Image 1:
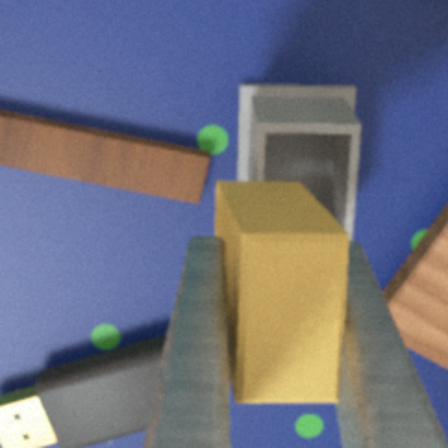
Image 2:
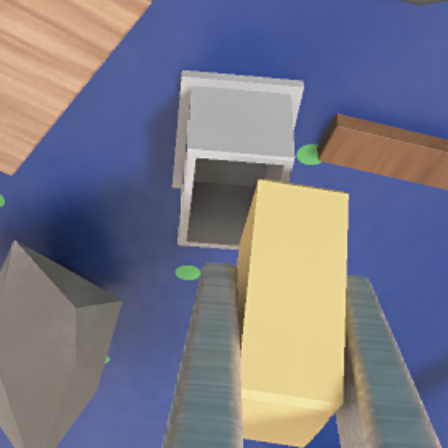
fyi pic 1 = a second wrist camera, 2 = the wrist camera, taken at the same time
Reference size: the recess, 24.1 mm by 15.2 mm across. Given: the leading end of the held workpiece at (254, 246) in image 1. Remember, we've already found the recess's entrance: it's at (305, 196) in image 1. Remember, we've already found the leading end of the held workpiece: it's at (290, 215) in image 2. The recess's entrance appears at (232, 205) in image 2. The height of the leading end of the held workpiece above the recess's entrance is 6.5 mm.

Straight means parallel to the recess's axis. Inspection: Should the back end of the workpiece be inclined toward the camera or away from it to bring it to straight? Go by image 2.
The back end should be inclined 9.9° toward the camera.
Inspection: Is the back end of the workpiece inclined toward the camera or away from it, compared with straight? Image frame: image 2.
The back end is inclined 9.9° away from the camera.
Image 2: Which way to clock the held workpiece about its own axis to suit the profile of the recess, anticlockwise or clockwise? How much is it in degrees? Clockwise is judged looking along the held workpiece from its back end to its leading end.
anticlockwise, 1.4°
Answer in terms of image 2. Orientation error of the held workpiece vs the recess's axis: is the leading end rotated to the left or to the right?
right
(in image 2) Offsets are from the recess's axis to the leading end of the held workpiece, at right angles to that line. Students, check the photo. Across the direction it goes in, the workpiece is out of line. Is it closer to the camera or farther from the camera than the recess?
Closer
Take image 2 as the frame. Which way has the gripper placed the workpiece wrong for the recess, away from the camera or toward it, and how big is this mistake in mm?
Toward the camera, 5.2 mm.
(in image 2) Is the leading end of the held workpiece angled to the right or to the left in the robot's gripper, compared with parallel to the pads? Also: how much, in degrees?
right, 3.9°
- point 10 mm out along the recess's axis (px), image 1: (312, 220)
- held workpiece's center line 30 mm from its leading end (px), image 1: (286, 308)
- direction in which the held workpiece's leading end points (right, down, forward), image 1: [-0.09, -0.10, 0.99]
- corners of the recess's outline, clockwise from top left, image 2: (195, 157), (284, 165), (264, 248), (186, 241)
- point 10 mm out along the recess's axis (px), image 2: (231, 250)
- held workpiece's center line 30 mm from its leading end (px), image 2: (277, 392)
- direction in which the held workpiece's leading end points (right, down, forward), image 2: [0.12, -0.81, 0.57]
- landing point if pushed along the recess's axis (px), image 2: (289, 186)
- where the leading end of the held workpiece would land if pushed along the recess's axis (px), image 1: (252, 229)
